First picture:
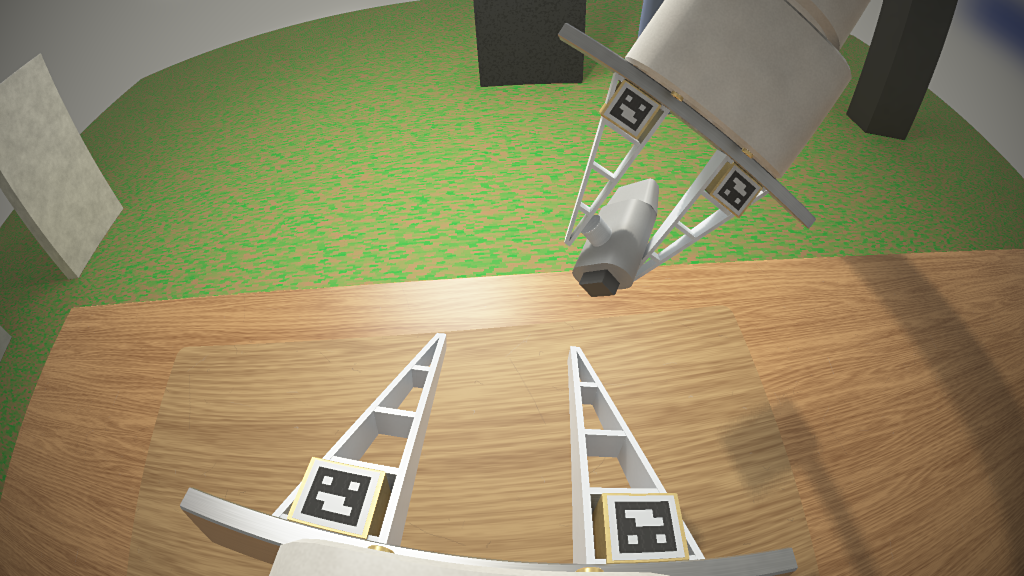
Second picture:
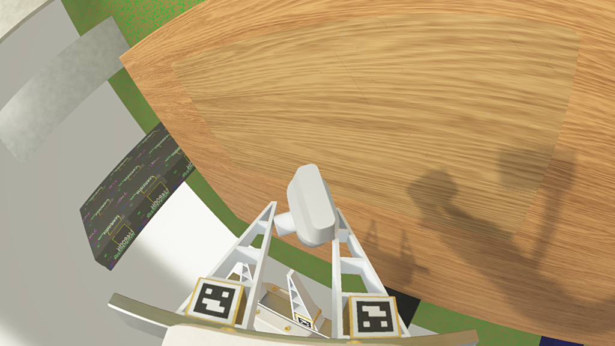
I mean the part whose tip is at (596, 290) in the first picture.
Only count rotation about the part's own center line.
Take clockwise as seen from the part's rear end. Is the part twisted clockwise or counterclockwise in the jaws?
Counterclockwise
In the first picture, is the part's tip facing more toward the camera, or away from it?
Toward
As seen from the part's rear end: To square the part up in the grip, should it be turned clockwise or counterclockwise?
Clockwise
